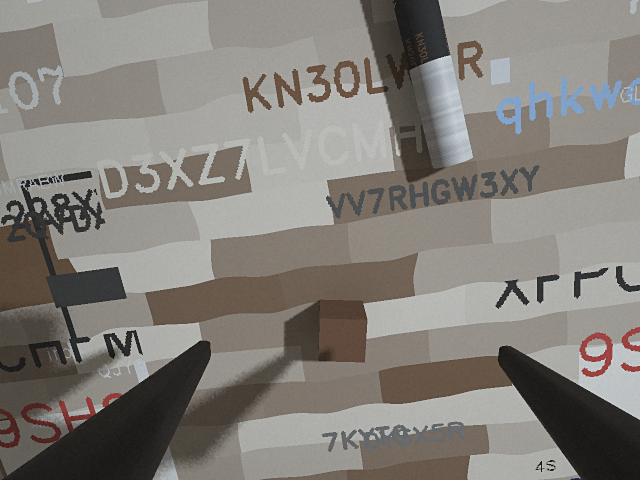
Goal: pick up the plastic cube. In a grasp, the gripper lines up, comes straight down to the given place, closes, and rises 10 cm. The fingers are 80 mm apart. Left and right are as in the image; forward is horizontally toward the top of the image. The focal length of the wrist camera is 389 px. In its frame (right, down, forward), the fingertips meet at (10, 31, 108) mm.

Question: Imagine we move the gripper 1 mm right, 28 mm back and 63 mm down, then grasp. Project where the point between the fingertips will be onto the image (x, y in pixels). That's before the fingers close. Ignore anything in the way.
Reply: (344, 334)

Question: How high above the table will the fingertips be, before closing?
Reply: 13 mm

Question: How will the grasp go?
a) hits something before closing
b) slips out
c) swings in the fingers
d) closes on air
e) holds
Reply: e

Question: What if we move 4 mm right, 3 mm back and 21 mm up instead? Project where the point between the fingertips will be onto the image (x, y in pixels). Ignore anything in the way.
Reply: (380, 413)

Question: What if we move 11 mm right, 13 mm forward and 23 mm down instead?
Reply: (384, 279)
